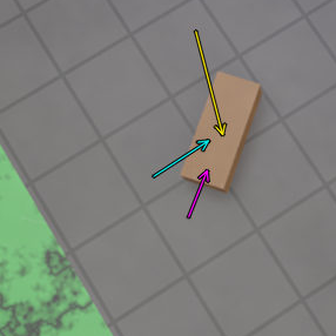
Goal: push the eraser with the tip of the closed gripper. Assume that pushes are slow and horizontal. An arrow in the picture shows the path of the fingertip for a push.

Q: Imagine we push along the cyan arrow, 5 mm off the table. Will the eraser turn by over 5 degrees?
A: Yes.
